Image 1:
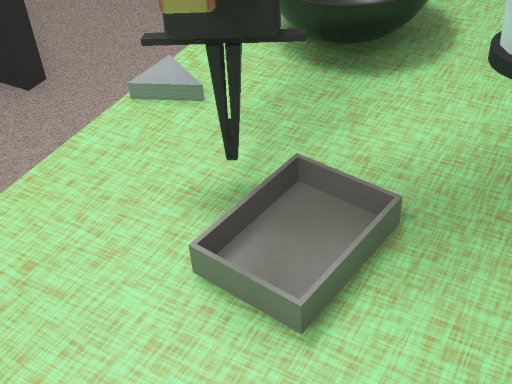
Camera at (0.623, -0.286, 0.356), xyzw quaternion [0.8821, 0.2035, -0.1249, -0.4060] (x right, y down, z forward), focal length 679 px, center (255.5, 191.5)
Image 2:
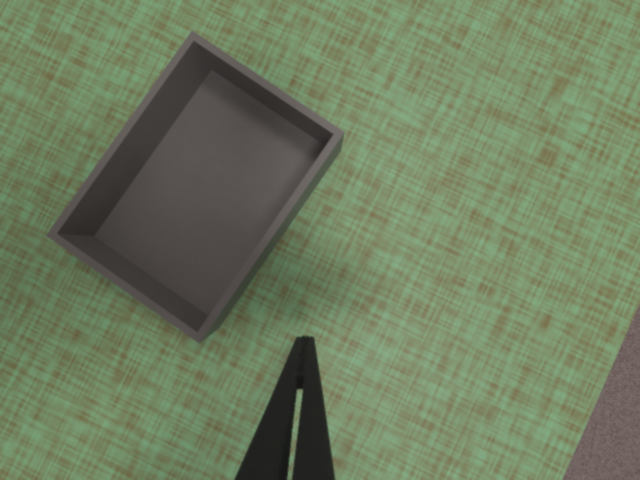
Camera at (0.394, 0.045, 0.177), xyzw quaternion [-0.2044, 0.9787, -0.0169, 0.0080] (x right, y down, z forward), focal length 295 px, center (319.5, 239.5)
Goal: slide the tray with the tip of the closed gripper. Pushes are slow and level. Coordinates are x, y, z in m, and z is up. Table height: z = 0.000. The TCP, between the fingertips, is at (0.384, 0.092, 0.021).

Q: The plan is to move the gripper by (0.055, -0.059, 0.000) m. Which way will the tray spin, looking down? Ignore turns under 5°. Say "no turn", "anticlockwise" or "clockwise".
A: anticlockwise

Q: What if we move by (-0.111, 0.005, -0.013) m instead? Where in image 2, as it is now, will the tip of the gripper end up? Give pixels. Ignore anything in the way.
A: (485, 423)

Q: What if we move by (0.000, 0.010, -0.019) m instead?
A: (300, 347)

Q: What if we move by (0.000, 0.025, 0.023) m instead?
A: (279, 408)

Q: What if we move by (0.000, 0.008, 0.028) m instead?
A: (293, 379)

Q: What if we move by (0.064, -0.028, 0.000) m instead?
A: (214, 242)

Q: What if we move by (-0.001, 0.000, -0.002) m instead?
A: (308, 340)

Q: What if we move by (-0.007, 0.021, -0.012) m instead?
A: (302, 374)
